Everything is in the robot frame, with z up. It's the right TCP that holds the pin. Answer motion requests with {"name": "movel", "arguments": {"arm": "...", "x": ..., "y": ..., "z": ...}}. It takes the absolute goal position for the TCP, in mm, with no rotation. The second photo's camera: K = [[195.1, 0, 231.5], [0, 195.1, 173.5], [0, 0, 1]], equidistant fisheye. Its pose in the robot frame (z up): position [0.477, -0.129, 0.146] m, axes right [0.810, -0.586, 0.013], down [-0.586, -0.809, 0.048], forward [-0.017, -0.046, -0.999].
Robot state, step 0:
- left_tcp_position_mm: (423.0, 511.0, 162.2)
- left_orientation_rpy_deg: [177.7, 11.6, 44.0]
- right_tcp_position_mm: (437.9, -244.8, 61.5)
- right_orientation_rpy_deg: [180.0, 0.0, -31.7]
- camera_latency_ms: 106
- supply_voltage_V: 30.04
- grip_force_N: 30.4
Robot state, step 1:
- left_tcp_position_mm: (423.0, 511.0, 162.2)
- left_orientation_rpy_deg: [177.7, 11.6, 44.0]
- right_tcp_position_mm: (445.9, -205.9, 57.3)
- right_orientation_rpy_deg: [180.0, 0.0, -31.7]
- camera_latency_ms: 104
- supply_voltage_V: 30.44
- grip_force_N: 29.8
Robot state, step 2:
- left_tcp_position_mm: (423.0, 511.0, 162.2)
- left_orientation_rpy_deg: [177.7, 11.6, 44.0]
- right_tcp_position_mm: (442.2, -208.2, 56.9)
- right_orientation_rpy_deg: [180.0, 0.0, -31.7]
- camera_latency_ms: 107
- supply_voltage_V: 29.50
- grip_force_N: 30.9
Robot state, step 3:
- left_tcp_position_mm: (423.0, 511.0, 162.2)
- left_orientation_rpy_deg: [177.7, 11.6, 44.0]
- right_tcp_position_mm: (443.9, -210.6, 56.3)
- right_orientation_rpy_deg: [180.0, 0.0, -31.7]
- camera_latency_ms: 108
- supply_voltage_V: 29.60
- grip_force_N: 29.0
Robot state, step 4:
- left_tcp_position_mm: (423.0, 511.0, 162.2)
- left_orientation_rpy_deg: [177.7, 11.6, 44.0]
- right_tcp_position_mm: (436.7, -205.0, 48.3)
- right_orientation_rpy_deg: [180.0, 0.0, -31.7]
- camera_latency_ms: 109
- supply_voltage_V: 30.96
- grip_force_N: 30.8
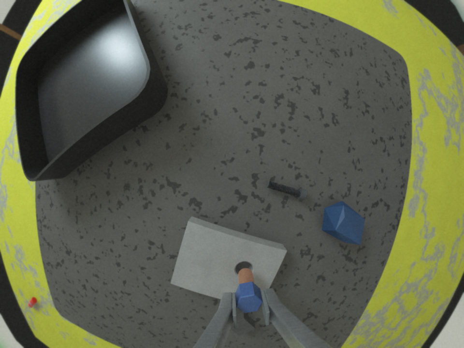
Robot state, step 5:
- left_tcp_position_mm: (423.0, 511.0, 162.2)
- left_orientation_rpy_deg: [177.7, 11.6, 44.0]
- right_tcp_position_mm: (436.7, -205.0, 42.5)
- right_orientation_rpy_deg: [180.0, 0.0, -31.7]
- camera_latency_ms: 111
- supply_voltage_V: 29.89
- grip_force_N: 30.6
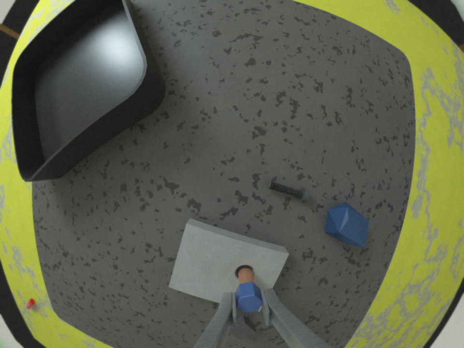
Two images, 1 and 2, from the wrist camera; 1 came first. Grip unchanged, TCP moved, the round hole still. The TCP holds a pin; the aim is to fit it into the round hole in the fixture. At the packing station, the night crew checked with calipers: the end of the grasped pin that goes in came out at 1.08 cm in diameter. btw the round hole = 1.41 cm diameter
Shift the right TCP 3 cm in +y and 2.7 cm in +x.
{"name": "movel", "arguments": {"arm": "right", "x": 463.7, "y": -175.0, "z": 42.5}}
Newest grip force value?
30.6 N
